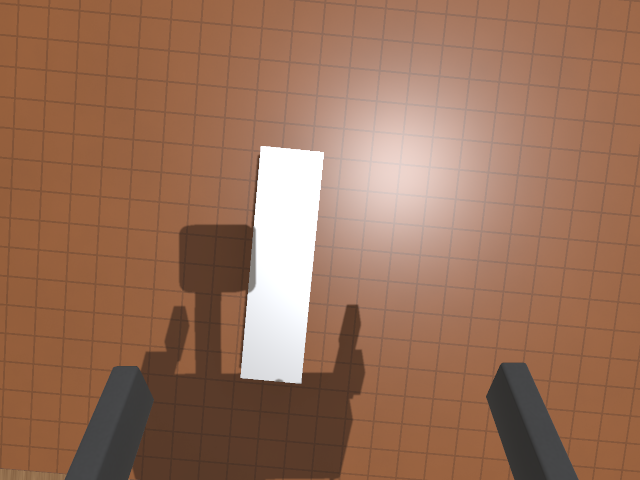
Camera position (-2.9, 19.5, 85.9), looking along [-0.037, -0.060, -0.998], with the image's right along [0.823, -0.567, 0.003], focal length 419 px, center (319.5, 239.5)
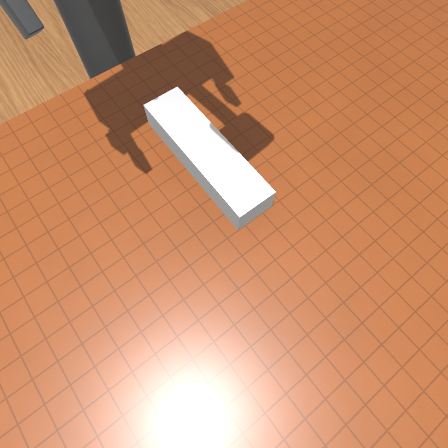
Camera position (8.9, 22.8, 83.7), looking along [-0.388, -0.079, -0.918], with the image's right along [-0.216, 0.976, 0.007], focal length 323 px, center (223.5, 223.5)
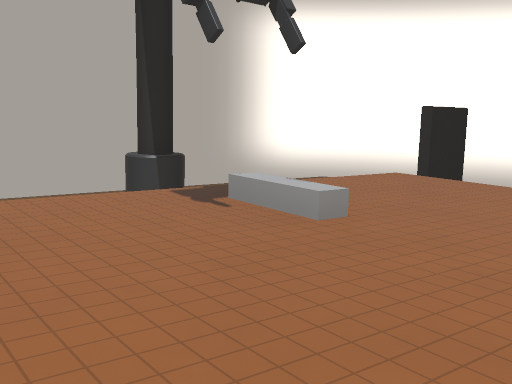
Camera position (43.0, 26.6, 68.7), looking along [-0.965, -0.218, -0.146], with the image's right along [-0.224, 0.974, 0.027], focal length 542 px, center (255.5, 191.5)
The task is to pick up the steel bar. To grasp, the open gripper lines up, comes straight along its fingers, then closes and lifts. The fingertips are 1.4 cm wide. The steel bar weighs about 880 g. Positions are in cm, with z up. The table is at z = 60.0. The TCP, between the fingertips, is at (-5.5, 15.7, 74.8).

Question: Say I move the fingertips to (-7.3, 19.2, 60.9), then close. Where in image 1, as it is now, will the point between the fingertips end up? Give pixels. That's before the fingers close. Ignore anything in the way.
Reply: (260, 256)

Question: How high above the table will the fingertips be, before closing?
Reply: 0.9 cm

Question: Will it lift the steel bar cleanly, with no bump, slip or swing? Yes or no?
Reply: Yes

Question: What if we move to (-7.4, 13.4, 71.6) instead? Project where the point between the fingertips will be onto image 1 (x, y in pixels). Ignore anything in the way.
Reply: (311, 424)

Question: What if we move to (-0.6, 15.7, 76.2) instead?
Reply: (490, 291)

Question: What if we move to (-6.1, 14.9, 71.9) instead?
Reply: (316, 375)

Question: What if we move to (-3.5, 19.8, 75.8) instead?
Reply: (288, 214)
